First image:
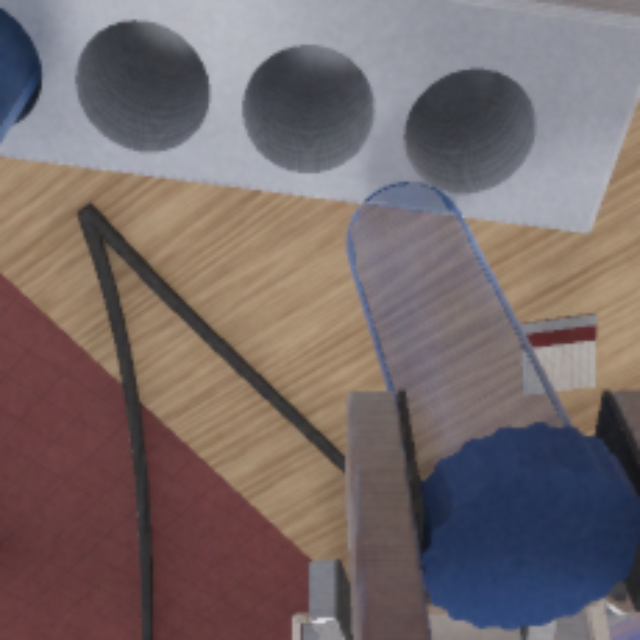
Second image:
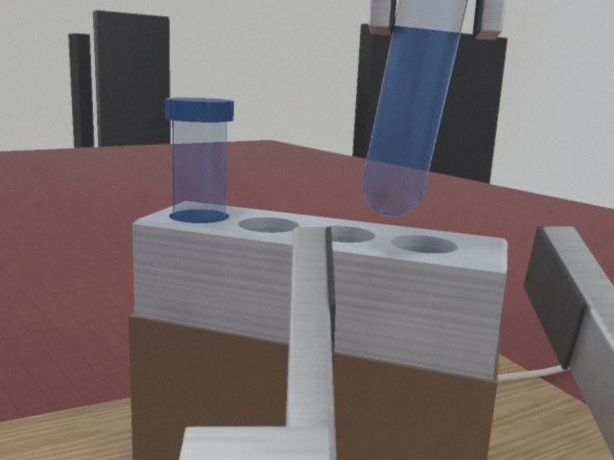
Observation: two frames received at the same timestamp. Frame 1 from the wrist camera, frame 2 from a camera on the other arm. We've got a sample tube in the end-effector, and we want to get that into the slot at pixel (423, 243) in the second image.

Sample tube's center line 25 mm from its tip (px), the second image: [403, 136]
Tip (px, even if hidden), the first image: [395, 216]
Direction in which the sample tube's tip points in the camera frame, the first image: [-0.11, -0.61, 0.79]
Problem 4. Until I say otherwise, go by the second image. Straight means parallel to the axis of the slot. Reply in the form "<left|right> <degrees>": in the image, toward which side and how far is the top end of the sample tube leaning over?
right 7
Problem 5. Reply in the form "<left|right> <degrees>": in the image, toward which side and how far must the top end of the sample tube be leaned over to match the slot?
left 7
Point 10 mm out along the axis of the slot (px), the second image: [426, 214]
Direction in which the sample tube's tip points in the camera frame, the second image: [-0.17, 0.95, 0.26]
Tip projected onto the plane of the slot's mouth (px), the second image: [384, 248]
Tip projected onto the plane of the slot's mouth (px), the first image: [391, 185]
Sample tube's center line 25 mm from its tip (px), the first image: [427, 295]
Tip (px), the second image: [386, 214]
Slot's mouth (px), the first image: [469, 134]
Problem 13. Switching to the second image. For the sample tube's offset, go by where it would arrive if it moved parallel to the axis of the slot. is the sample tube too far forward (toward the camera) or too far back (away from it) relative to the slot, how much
too far forward, 10 mm
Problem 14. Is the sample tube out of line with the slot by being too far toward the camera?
Yes
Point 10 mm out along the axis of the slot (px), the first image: [477, 159]
